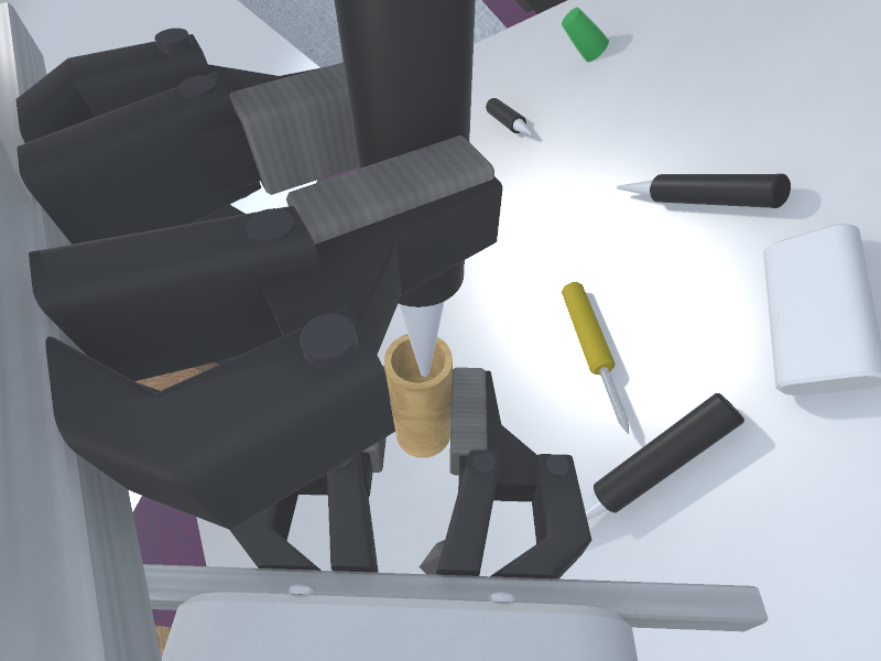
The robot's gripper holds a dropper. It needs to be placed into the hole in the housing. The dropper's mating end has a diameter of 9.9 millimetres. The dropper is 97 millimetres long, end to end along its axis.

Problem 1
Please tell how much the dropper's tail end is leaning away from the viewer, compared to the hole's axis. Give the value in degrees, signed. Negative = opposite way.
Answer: 1

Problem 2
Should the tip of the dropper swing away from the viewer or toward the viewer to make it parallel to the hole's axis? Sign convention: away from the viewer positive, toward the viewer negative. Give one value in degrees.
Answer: 1

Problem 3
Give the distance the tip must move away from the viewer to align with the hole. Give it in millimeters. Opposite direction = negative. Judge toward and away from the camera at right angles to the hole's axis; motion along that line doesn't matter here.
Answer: 5.1
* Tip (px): (425, 372)
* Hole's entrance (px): (418, 359)
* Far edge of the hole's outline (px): (416, 337)
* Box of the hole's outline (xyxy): [391, 337, 445, 382]
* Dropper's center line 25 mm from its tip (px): (421, 295)
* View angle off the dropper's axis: 33°
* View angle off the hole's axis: 34°
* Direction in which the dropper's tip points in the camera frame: [0.01, 0.62, 0.79]
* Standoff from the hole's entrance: 2.2 mm
